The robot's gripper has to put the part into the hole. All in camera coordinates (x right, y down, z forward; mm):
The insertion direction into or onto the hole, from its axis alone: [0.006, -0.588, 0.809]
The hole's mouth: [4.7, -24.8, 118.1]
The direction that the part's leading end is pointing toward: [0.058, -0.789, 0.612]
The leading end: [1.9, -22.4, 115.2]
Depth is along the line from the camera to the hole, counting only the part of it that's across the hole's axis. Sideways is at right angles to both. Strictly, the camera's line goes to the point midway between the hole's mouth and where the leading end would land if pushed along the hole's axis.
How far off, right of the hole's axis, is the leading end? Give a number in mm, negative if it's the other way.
-2.7
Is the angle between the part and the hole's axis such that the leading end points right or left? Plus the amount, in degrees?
Right, 3.8°
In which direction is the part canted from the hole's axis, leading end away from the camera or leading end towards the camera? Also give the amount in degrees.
Towards, 16.0°
